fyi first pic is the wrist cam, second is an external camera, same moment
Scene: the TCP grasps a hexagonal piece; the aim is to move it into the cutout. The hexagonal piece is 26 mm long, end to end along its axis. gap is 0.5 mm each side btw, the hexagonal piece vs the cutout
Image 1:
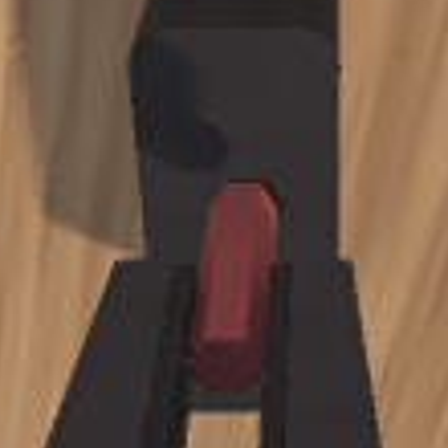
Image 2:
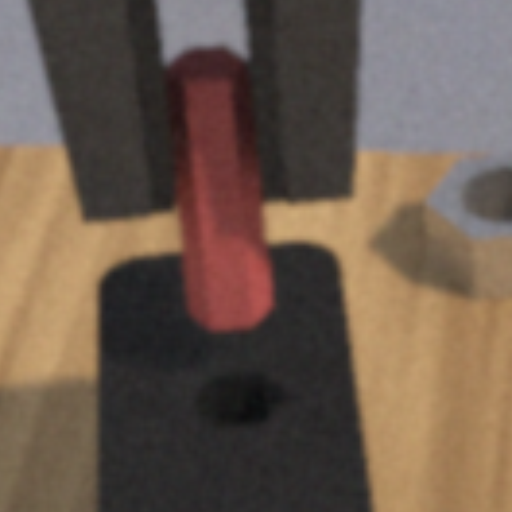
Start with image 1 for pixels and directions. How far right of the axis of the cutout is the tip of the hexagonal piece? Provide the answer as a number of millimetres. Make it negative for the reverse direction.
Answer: -0.5

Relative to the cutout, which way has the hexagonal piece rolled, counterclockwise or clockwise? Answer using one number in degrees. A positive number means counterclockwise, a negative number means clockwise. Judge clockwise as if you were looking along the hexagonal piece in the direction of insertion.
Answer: 0

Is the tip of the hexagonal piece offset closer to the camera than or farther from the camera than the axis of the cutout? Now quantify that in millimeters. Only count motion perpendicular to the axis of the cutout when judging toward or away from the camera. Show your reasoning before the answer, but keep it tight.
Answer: Image 1: tip at (244, 207), cutout at (248, 206)
Image 2: tip at (231, 311), cutout at (239, 398)
Let g be the gap along the axis, d the offset away from image 1's camera, and s the offset to the right in image 1
s ≈ -0.5 mm
In image 1 it looks 0.1 mm out along the axis: 0.61 g + 0.79 d = 0.1
In image 2 it looks 8.0 mm out along the axis: 0.78 g - 0.63 d - 0.08 s = 8.0
Solving: g = 6.3 mm, d = -4.8 mm
Answer: 4.8 mm closer

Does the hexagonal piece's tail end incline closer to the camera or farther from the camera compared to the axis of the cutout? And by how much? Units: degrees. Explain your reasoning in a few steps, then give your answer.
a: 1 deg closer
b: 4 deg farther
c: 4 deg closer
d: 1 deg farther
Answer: If it were straight, the hexagonal piece would be seen about 38° from end-on
It's seen about 34° from end-on
Its tail end leans 38 - 34 = 4° closer to the camera, so its tip points farther from the camera
Answer: c
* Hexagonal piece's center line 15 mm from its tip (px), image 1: (234, 292)
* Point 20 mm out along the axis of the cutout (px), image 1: (236, 327)
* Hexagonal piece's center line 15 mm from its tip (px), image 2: (217, 169)
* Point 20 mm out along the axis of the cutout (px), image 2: (220, 220)
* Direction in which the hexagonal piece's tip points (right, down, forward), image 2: [0.00, 0.86, 0.51]
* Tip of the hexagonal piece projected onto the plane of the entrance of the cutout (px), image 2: (237, 366)
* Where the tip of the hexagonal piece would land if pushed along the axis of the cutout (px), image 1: (247, 173)

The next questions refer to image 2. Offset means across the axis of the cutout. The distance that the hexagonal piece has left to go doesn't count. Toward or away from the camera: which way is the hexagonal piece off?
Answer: Away from the camera
